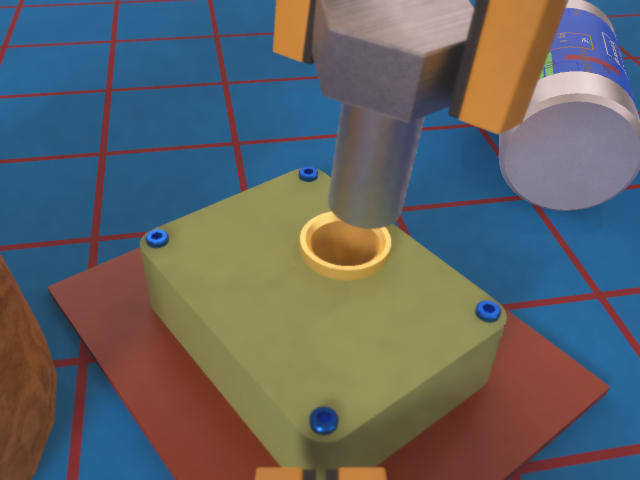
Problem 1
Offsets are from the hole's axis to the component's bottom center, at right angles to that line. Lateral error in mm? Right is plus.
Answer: 4.4 mm
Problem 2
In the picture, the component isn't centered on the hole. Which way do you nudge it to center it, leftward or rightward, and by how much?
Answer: Leftward, 4.4 mm
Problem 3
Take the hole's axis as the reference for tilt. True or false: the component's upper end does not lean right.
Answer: false
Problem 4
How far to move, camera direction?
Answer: 8.1 mm away from the camera.
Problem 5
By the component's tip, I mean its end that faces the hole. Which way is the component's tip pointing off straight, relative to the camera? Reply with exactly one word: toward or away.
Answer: away
